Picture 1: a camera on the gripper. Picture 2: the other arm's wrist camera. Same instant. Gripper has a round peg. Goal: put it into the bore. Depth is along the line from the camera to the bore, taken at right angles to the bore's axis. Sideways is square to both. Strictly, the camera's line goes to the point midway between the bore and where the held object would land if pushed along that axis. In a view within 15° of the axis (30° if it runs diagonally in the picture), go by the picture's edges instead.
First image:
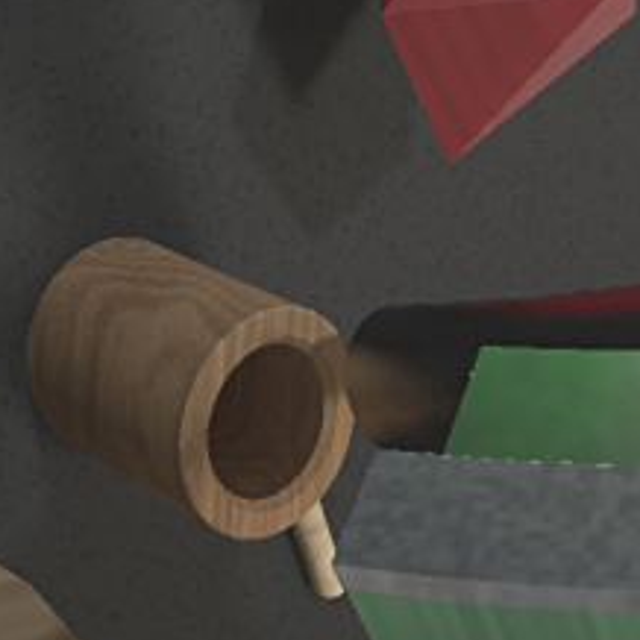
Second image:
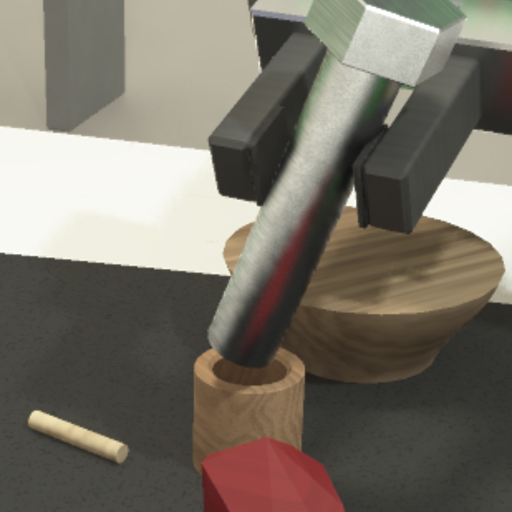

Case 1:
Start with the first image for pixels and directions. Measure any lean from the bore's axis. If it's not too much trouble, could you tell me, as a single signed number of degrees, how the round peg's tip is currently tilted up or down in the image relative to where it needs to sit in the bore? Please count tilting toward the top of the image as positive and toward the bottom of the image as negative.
-13°

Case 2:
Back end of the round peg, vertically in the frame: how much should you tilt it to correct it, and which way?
13°, down

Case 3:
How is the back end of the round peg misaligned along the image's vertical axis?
Tilted up

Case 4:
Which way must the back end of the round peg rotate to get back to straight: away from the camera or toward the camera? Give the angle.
Away from the camera, 17°

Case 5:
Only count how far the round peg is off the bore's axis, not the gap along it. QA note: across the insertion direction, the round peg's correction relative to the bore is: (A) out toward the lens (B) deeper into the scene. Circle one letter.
A

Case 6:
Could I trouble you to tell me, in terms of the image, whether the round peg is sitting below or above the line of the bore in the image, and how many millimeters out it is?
Above, 10.5 mm
